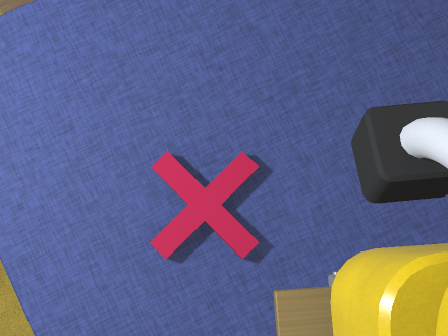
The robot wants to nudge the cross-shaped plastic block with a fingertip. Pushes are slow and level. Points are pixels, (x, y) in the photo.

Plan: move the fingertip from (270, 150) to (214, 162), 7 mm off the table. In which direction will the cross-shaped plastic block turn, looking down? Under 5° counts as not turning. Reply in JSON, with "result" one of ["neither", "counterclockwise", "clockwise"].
{"result": "counterclockwise"}

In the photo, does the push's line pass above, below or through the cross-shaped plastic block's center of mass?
Above it

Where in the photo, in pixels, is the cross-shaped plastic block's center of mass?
(204, 205)

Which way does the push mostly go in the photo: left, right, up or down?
left
